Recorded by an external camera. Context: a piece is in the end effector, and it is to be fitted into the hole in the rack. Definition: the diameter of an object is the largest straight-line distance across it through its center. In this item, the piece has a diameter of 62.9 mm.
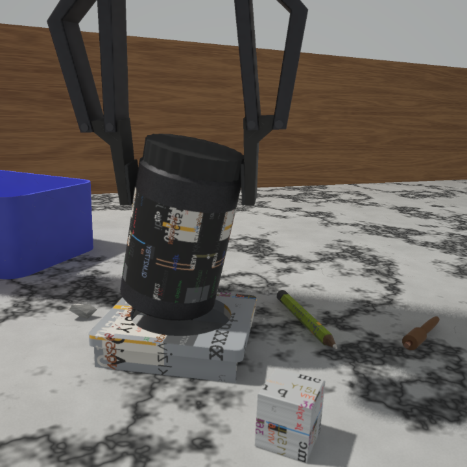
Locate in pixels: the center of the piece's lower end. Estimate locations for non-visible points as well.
(167, 296)

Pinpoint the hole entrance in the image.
(181, 312)

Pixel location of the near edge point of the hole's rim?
(182, 335)

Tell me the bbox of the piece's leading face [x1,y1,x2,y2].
[122, 276, 211, 320]

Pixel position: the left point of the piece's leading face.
(123, 290)

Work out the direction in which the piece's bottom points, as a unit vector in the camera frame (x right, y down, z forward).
[-0.21, 0.91, 0.35]

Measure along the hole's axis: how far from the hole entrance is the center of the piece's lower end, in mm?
5.9 mm

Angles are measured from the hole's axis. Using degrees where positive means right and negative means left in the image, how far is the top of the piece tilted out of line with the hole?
9°

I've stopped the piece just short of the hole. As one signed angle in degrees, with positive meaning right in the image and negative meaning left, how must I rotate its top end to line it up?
-9°

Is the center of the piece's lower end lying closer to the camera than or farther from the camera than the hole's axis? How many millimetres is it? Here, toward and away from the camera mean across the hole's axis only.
13.4 mm farther

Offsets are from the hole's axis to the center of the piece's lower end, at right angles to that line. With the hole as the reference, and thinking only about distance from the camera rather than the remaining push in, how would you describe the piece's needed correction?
Closer to the camera

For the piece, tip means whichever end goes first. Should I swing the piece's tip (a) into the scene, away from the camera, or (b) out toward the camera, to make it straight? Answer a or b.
b

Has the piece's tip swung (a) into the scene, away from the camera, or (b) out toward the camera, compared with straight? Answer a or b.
a
